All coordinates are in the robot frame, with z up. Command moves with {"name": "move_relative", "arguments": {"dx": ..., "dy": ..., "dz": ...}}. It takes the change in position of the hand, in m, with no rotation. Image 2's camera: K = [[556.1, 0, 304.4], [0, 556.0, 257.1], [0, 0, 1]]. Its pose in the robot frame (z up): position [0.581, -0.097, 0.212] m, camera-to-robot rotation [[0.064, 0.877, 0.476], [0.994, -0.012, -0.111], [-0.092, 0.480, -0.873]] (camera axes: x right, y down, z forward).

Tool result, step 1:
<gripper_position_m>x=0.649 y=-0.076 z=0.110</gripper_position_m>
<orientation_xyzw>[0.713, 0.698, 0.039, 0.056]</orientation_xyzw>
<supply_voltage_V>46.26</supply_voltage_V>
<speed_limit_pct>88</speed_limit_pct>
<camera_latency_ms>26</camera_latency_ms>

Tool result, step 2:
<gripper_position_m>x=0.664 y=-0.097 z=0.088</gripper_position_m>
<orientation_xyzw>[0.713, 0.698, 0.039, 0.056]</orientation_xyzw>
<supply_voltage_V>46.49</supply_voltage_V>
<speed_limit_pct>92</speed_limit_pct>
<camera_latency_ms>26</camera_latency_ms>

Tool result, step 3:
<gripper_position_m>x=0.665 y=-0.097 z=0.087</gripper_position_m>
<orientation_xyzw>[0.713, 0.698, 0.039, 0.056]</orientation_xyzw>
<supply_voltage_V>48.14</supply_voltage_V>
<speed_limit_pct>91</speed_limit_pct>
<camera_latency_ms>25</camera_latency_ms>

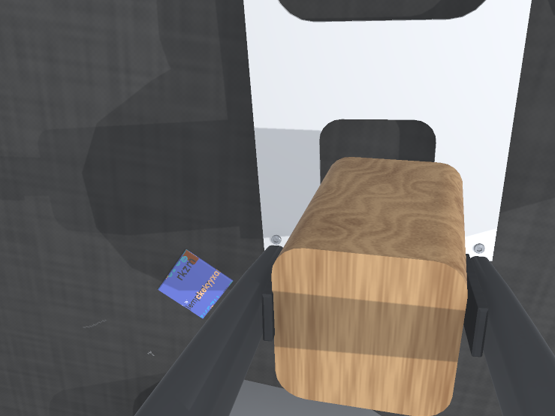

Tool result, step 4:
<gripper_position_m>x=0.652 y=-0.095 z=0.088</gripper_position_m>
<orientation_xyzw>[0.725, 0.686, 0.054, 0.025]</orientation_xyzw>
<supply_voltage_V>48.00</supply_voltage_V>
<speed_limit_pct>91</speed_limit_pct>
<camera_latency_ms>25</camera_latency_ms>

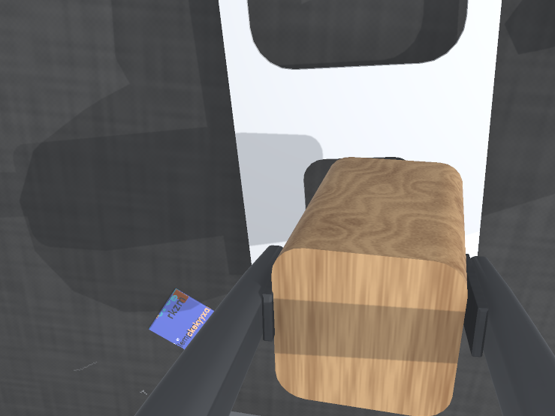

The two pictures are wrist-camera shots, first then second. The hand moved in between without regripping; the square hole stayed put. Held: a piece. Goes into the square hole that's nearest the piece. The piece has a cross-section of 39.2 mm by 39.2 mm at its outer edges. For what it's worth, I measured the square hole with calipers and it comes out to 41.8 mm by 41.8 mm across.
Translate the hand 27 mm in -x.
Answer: {"name": "move_relative", "arguments": {"dx": -0.027, "dy": 0.000, "dz": 0.000}}
